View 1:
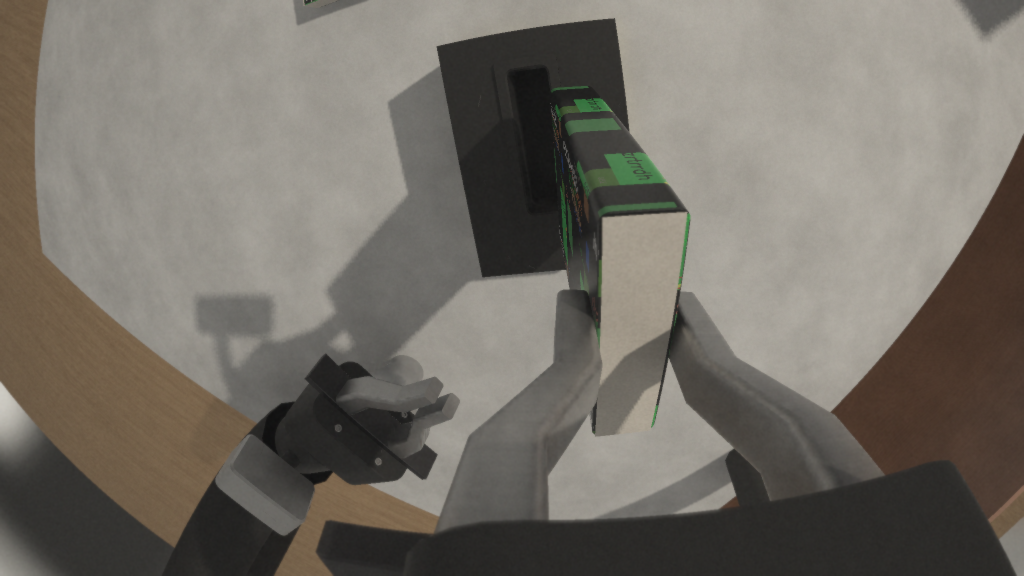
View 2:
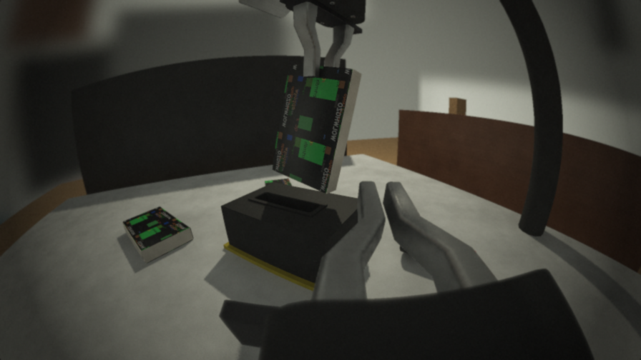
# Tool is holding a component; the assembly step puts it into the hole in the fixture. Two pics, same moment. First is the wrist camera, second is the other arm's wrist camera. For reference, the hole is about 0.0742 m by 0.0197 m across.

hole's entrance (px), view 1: (537,141)
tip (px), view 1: (576,165)
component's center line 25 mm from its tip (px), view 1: (584,188)
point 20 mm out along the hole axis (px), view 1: (534,148)
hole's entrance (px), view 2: (285,201)
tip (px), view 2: (302,179)
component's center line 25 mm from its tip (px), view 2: (306,156)
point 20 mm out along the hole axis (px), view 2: (283,182)
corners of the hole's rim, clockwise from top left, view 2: (253,197), (265,191), (320,204), (310,212)
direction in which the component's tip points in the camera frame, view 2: [-0.19, 0.93, 0.32]
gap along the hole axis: 20.0 mm
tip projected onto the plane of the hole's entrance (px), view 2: (303,197)
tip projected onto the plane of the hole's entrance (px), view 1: (575,158)
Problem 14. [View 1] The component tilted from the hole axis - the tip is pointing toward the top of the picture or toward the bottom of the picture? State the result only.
up
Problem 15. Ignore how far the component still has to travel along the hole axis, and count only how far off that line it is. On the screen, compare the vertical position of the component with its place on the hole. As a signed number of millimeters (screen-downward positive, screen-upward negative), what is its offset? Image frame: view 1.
+7.3 mm
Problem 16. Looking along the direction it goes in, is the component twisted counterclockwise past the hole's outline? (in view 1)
No.
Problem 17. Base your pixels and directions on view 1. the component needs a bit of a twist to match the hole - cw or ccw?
ccw
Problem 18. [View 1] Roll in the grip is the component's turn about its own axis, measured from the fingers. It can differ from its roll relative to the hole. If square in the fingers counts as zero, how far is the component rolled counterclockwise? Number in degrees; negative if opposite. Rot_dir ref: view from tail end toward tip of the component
+6
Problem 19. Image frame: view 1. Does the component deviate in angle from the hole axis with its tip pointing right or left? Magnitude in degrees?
7 degrees left
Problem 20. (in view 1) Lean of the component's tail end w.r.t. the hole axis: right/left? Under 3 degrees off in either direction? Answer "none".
right
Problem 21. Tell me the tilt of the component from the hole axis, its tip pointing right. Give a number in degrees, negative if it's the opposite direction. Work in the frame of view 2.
-12
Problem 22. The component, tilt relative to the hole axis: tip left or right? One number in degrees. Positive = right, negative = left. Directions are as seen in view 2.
-12
